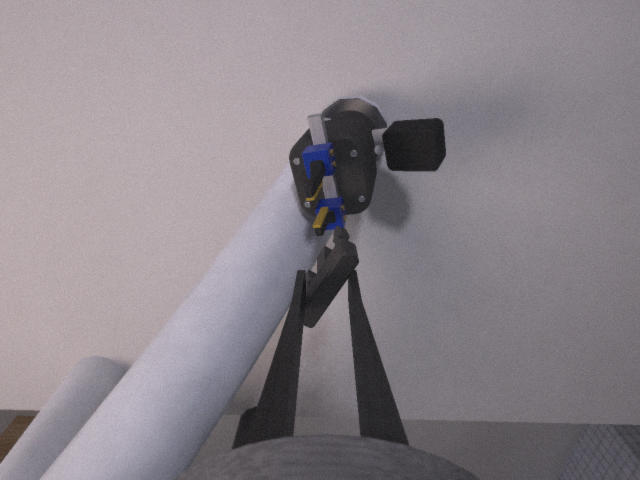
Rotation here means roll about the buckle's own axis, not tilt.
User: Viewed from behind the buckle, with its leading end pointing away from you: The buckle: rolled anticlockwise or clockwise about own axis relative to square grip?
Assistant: clockwise
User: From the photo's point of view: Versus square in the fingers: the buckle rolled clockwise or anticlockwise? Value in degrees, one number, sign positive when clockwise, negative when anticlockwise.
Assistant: 30.4
